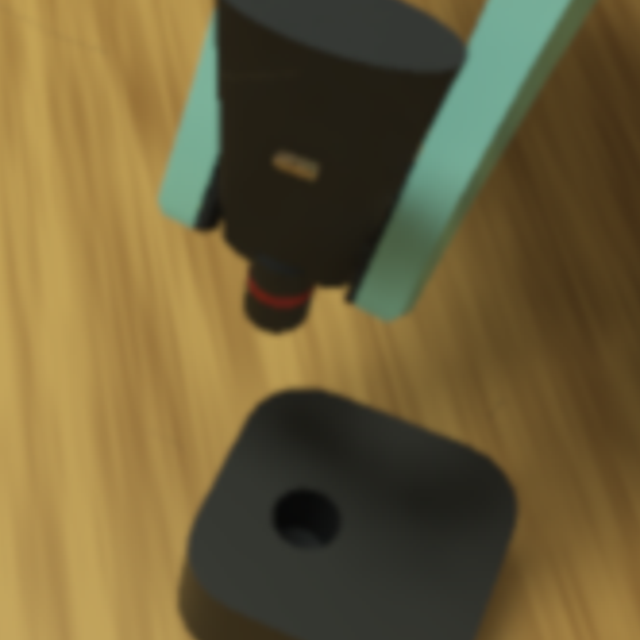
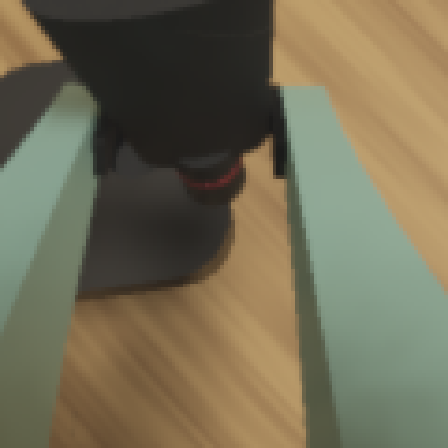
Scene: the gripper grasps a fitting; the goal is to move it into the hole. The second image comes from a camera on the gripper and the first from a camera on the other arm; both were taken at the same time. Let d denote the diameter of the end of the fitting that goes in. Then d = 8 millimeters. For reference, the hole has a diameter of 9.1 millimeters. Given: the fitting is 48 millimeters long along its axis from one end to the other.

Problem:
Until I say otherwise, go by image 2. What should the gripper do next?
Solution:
Tilt the fitting's upper end 3° to the right and 10° toward the bottom of the picture, pivoting on its leading end. Move the fitting 14.2 mm to the left and 8.7 mm toward the top of the picture. Then slide it straight in.
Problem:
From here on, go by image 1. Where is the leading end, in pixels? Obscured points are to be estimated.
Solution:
x=276, y=306
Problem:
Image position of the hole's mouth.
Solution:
x=306, y=518
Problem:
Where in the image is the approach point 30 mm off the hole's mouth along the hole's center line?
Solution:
x=354, y=384
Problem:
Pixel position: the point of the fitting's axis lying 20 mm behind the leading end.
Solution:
x=296, y=209
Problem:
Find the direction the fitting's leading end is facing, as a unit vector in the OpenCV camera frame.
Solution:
[0.06, 0.34, 0.94]
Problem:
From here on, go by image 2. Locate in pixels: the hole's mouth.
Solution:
x=133, y=149
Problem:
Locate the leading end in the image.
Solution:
x=214, y=177
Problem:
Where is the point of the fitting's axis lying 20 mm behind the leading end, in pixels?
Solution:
x=192, y=112
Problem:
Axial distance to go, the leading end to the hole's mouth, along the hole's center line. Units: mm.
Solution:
24.1 mm
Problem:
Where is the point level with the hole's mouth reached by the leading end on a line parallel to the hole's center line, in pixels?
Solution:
x=225, y=207
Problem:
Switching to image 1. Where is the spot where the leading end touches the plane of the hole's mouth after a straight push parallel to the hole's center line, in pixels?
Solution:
x=249, y=418
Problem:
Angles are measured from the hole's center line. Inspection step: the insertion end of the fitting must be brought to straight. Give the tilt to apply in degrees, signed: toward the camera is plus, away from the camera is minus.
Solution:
10°
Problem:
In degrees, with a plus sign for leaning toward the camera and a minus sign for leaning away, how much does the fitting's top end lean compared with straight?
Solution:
+10°
